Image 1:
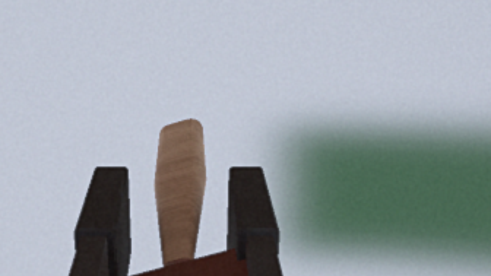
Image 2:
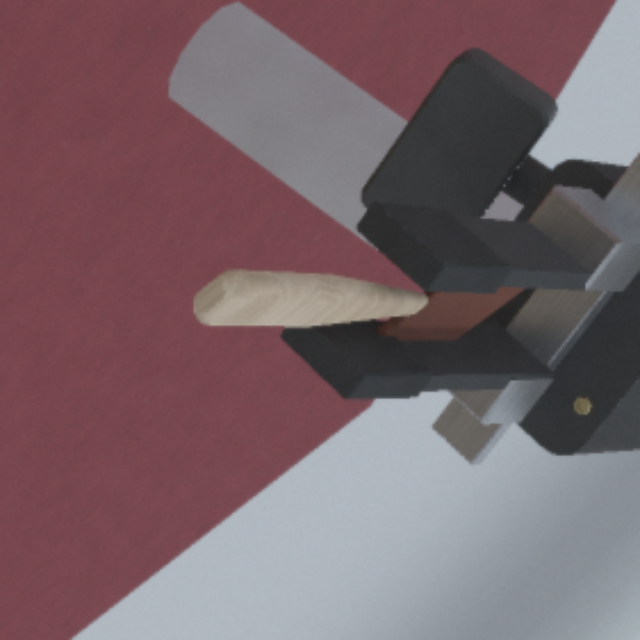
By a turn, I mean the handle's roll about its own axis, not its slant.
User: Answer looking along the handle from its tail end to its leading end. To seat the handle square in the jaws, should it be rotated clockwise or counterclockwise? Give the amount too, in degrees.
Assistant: 17° clockwise
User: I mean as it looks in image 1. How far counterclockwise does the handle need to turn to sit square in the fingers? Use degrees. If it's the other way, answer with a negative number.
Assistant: -17
